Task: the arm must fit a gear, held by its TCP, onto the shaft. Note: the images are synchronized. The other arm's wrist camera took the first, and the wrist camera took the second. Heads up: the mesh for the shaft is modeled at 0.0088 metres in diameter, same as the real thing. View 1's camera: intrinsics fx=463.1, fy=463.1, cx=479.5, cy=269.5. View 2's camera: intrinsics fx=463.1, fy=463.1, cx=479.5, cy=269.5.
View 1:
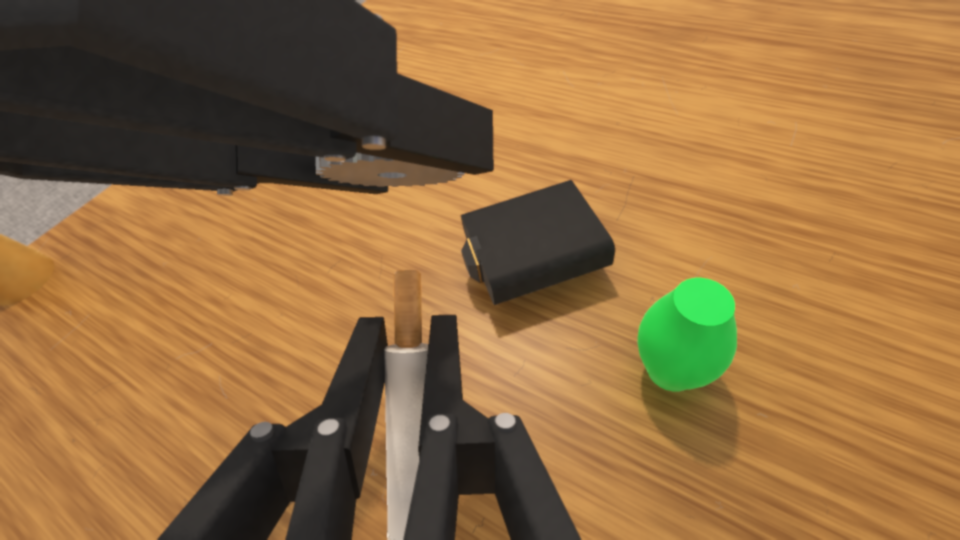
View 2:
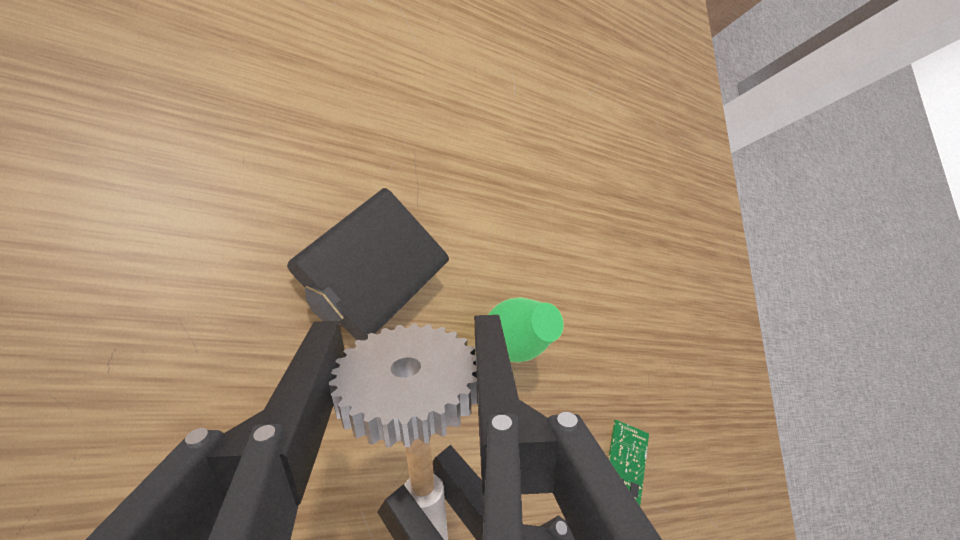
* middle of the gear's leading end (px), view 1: (392, 175)
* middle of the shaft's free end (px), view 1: (407, 270)
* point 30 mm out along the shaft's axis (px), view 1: (405, 176)
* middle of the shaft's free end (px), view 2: (417, 442)
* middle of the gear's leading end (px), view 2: (408, 388)
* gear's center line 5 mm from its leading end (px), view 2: (406, 376)
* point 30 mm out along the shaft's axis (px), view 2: (410, 376)
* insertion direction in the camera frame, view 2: [0.02, 0.88, 0.48]
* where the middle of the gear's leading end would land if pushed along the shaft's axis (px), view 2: (416, 454)
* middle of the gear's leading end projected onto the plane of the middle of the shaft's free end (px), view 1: (393, 270)
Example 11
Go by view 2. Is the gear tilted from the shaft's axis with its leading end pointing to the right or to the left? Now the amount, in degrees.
right, 0.2 degrees
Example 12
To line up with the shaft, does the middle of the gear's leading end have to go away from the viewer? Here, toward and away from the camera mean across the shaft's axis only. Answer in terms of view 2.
yes
